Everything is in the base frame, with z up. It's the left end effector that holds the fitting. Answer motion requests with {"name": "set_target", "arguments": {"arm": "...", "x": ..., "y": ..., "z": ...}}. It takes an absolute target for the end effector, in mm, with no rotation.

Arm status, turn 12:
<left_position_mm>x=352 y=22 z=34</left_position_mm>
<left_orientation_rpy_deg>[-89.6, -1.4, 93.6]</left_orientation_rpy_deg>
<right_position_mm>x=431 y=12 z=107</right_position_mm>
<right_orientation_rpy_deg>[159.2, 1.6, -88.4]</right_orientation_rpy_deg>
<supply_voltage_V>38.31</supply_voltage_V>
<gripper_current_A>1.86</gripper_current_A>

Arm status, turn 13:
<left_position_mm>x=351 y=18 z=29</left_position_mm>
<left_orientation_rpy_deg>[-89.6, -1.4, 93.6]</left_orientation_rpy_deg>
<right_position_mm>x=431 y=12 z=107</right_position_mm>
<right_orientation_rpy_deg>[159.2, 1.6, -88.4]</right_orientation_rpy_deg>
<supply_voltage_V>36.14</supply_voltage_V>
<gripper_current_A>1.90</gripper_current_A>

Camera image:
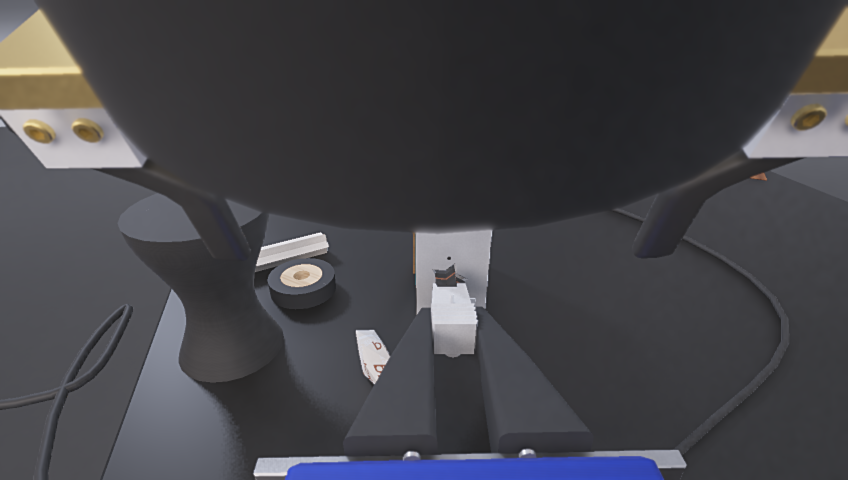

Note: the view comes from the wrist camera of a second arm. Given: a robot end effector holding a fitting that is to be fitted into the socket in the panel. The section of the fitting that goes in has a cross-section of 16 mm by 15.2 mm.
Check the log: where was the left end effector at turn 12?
x=352 y=22 z=34
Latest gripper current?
1.90 A
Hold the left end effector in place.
{"name": "set_target", "arguments": {"arm": "left", "x": 351, "y": 18, "z": 29}}
